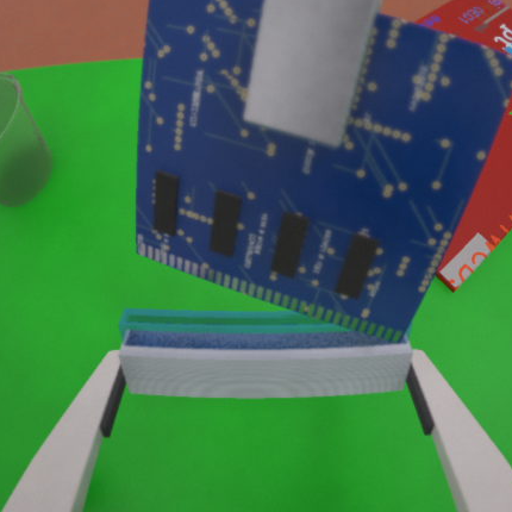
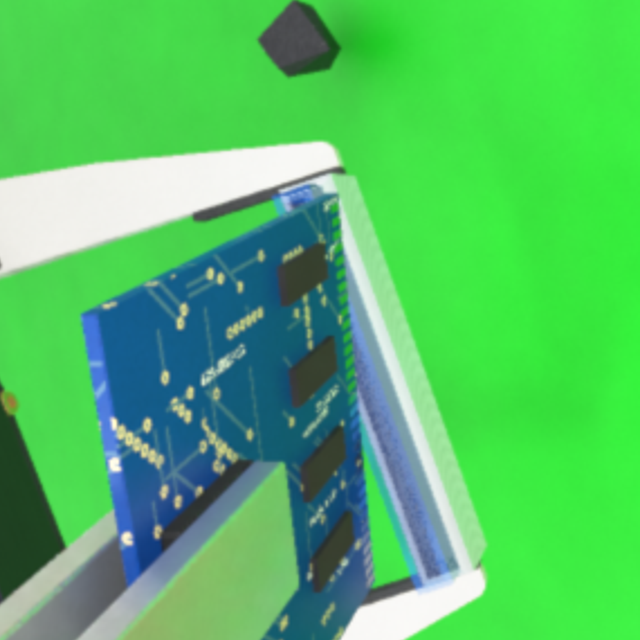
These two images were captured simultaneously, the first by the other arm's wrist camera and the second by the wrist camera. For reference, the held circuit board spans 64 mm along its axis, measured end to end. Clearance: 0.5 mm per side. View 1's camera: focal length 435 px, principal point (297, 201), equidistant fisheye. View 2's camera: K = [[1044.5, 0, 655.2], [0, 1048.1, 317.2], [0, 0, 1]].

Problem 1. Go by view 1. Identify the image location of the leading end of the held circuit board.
(262, 298)
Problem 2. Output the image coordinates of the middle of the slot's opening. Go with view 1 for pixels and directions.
(265, 319)
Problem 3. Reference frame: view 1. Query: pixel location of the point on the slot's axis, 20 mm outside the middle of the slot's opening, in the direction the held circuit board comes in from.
(265, 246)
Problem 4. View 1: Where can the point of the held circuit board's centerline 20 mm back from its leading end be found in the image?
(277, 227)
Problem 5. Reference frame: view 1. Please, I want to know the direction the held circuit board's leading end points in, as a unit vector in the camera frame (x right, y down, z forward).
[-0.20, 0.84, 0.50]
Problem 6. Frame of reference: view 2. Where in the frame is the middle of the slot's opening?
(364, 394)
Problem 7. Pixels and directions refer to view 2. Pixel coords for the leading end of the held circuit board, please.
(353, 397)
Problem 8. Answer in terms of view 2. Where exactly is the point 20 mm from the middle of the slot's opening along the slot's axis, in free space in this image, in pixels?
(327, 418)
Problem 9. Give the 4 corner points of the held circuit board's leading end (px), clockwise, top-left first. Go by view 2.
(329, 199), (339, 199), (374, 574), (365, 573)
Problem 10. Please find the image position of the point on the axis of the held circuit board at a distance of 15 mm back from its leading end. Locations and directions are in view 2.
(319, 434)
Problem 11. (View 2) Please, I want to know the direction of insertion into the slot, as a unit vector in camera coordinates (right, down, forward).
[-0.01, -0.11, 0.99]
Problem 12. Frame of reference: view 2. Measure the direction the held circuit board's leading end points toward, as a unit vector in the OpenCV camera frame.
[0.05, -0.29, 0.96]
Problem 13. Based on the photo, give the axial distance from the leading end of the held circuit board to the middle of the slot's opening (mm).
6.2
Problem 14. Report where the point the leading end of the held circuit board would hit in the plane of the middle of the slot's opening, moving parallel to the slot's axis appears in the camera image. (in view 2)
(363, 390)
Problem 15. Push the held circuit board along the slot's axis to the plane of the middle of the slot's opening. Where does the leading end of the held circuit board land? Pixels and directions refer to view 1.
(262, 319)
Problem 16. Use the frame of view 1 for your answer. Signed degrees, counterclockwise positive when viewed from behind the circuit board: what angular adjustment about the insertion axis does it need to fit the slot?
+18
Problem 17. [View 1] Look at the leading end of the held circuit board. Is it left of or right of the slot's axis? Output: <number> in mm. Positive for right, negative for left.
-0.7
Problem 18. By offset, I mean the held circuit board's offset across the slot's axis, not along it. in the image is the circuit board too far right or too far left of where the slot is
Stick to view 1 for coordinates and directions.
too far left
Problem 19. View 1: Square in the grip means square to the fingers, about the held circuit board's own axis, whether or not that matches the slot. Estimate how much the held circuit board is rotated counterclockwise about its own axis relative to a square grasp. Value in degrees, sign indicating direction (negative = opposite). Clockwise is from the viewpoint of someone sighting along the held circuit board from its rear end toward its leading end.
0
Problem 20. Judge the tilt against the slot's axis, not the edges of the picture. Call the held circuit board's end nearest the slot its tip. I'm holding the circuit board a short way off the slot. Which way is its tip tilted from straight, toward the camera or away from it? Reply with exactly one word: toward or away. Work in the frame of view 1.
away
